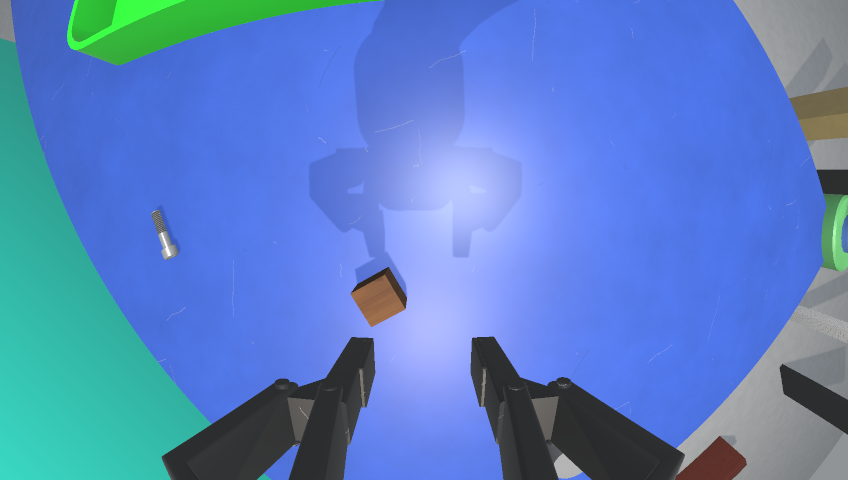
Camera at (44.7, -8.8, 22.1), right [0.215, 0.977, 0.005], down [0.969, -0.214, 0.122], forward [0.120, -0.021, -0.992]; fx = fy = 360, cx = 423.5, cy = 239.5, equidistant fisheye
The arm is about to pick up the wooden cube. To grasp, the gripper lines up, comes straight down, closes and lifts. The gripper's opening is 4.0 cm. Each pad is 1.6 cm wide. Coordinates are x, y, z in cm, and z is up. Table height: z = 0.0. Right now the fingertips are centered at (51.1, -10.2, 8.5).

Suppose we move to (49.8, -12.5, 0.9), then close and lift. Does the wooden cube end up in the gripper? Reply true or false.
true

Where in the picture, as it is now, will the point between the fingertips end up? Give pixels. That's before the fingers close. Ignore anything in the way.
(380, 291)

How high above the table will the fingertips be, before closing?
0.9 cm
